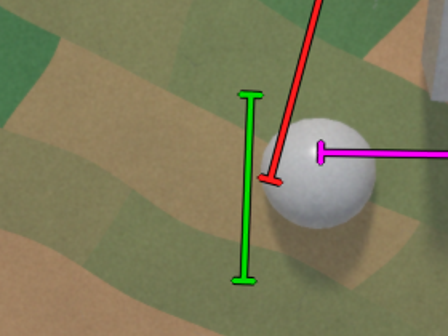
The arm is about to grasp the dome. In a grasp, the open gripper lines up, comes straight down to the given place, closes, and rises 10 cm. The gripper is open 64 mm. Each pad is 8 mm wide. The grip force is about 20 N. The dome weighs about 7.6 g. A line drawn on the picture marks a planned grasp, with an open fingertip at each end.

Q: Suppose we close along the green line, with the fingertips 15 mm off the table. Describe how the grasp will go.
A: The fingers miss it, and close on air.
